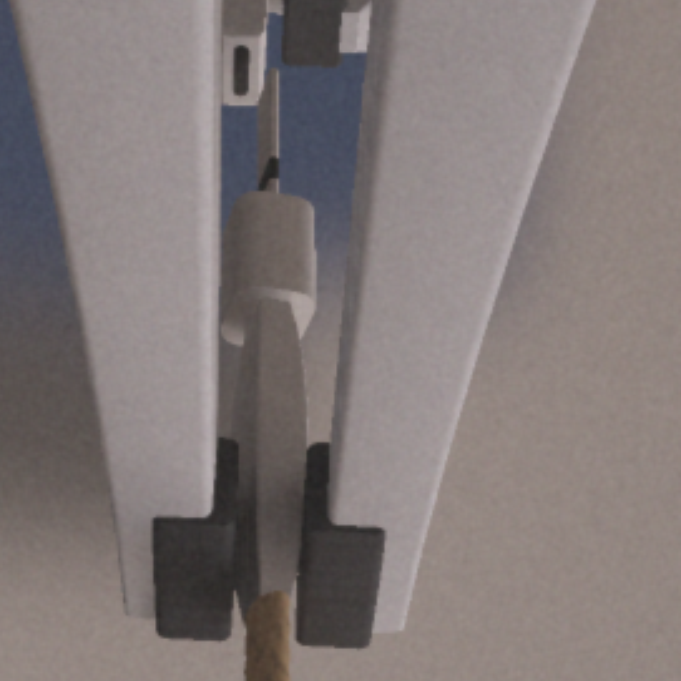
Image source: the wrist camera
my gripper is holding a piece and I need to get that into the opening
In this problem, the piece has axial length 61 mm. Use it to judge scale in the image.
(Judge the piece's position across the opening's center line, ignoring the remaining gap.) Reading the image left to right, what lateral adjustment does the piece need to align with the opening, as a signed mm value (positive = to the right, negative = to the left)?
-2.5 mm

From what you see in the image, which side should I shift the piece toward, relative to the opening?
The left

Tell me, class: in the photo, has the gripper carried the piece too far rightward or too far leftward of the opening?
It has carried it too far rightward.

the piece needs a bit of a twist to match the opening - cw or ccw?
ccw

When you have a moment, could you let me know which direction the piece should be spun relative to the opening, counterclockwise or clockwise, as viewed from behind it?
Counterclockwise

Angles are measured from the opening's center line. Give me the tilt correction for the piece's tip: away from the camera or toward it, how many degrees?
Away from the camera, 9°

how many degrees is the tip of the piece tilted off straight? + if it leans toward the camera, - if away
+9°

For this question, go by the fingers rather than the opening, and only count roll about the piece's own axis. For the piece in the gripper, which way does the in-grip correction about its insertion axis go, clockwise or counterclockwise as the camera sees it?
counterclockwise

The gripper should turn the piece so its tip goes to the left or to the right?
So the tip goes to the right.

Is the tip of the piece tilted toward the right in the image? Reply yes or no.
no

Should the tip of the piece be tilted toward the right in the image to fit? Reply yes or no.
yes
